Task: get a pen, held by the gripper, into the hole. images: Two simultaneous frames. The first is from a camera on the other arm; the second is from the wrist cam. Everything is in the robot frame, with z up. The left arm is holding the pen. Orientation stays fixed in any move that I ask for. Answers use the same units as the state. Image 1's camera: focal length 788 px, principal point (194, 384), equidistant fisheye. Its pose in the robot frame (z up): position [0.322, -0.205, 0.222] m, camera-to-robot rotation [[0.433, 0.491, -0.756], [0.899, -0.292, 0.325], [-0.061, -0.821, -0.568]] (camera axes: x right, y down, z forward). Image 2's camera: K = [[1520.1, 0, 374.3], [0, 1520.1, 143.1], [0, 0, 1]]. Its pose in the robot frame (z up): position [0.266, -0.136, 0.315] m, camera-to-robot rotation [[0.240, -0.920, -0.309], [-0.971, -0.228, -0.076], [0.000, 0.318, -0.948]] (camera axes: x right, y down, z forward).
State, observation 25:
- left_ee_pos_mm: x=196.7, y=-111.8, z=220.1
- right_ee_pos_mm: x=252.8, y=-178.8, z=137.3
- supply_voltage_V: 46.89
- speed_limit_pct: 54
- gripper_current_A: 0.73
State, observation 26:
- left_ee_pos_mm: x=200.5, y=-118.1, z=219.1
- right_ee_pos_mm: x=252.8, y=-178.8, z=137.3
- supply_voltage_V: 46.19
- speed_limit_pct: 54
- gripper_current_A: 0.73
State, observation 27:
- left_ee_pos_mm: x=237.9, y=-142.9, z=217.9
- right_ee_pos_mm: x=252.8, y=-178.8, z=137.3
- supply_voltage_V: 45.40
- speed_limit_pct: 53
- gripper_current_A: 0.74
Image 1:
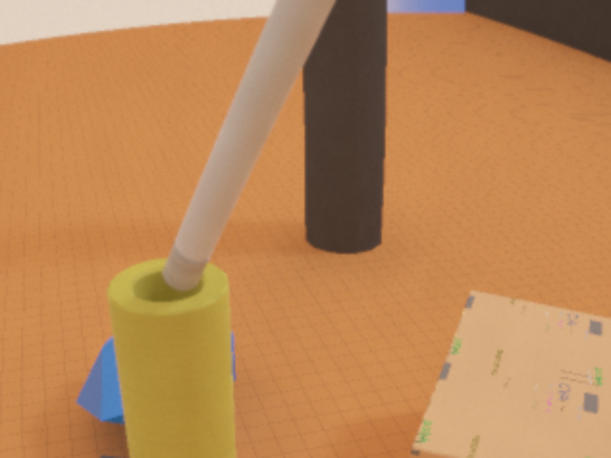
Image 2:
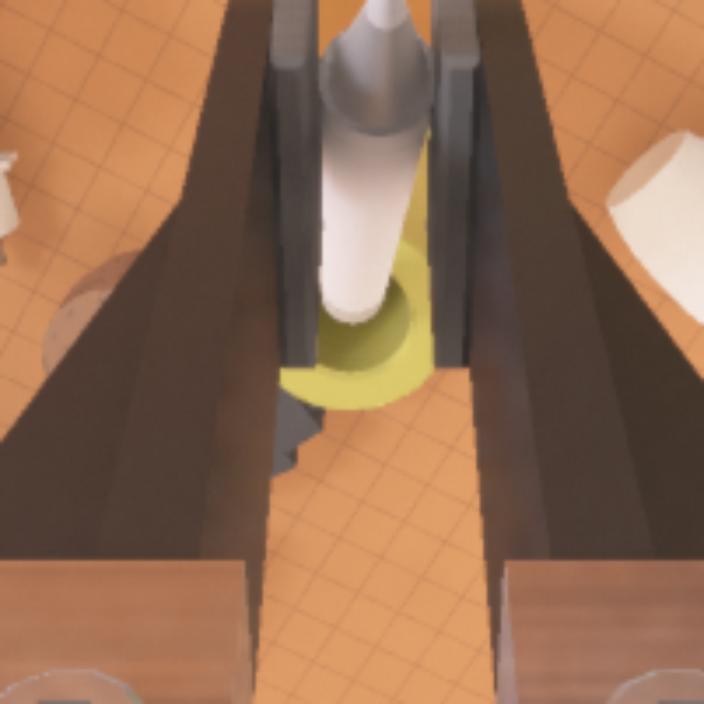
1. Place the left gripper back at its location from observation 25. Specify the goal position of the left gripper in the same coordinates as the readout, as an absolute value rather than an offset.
x=196.7, y=-111.8, z=220.1
